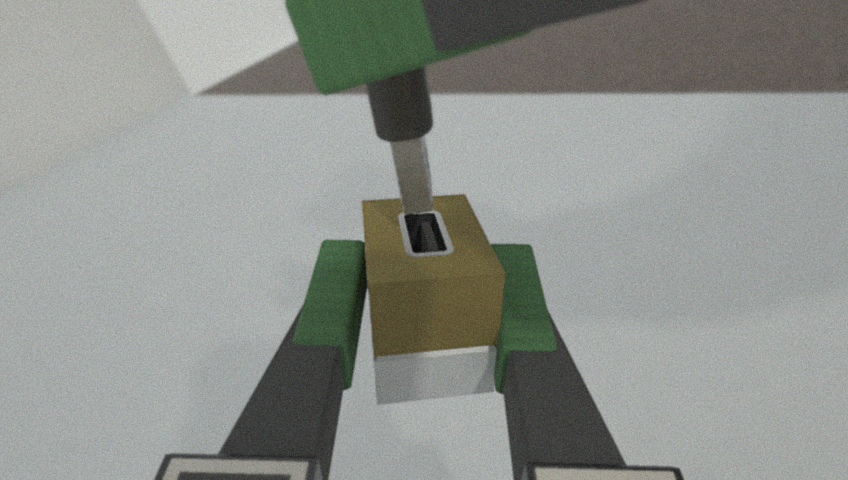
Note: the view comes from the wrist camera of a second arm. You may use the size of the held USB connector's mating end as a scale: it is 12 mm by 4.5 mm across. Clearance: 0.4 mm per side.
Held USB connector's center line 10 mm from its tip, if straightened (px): (418, 133)
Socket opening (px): (424, 231)
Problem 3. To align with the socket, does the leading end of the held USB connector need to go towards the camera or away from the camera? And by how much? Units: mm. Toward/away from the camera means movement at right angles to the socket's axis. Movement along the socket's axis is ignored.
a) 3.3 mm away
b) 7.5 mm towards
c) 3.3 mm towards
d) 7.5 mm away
c
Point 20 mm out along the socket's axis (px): (424, 105)
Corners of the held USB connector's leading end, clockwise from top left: (405, 179), (431, 176), (433, 211), (404, 215)
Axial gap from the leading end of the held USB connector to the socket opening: 4.9 mm
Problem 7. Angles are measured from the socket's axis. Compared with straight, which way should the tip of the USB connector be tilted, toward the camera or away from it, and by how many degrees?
Toward the camera, 3.3°
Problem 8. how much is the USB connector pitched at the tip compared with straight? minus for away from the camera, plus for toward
-3.3°
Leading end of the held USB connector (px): (418, 194)
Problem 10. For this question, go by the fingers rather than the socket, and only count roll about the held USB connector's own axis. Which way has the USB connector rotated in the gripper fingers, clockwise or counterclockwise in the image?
Counterclockwise
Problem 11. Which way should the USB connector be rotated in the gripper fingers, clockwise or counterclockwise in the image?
Clockwise
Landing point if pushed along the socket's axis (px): (418, 222)
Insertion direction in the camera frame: [0.00, 0.87, 0.50]
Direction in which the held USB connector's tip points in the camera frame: [0.15, 0.83, 0.54]
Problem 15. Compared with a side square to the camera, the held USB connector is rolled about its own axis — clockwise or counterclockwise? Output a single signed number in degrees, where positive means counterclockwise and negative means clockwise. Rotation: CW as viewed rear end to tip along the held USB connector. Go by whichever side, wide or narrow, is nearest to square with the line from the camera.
-4.3
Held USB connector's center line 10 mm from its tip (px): (407, 135)
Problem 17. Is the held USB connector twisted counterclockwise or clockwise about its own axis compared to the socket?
Clockwise
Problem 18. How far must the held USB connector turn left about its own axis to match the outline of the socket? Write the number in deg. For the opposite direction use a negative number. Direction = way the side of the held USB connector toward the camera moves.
-7.4
